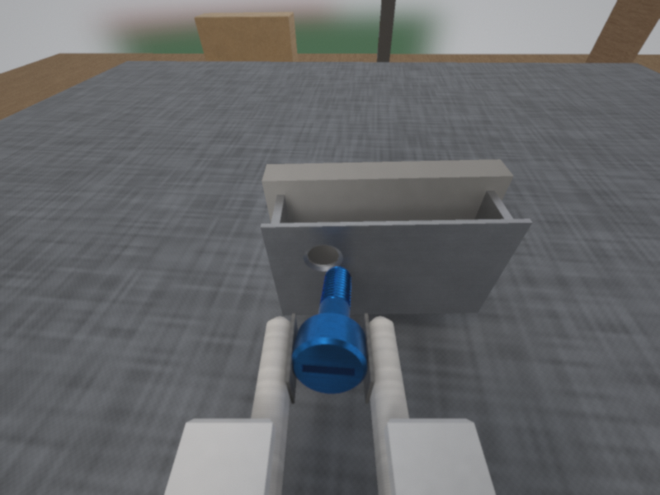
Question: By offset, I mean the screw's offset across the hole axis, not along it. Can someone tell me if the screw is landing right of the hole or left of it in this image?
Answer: It's landing right of it.
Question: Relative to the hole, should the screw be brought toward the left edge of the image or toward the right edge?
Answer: It should be brought toward the left edge.
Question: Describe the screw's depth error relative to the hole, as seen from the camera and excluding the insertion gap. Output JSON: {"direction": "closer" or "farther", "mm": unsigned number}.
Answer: {"direction": "farther", "mm": 7.5}
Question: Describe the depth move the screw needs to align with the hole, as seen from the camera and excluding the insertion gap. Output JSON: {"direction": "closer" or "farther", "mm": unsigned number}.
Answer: {"direction": "closer", "mm": 7.5}
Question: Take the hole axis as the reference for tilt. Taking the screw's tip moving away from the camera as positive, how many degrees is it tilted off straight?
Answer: 19°
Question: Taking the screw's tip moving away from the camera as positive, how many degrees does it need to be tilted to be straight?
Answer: -19°
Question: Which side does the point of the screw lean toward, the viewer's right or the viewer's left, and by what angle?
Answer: The viewer's right, 5°
